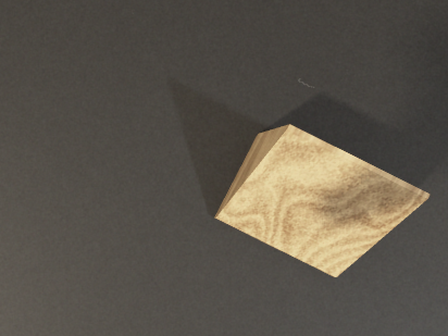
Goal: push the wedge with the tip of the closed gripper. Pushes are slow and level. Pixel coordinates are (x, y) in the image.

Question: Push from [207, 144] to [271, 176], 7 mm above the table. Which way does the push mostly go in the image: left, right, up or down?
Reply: right

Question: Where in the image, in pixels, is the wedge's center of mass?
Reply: [314, 193]

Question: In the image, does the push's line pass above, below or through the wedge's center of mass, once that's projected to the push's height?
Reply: Through it

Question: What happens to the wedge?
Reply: It slides along with almost no turn.
